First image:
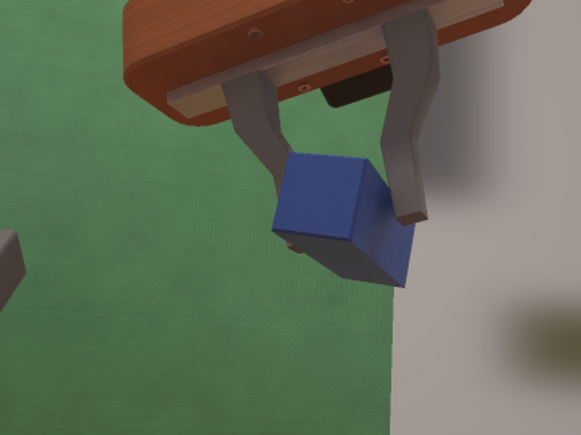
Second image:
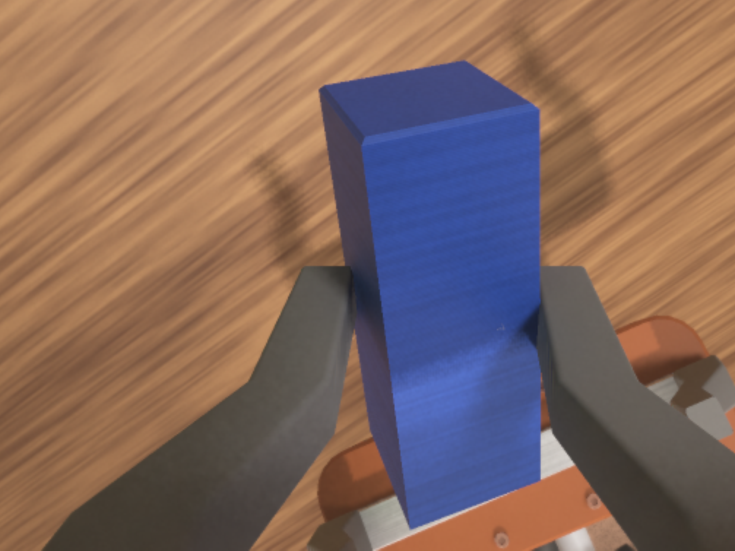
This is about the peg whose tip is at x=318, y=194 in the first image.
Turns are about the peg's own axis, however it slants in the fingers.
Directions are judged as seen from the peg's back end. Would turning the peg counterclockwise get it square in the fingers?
No

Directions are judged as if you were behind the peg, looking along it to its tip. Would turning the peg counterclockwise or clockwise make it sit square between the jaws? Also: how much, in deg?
Clockwise, 21.2°

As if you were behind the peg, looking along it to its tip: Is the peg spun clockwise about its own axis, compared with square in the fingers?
No

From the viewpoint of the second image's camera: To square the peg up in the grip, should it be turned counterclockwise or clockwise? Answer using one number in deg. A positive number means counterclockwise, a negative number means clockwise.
-21.2
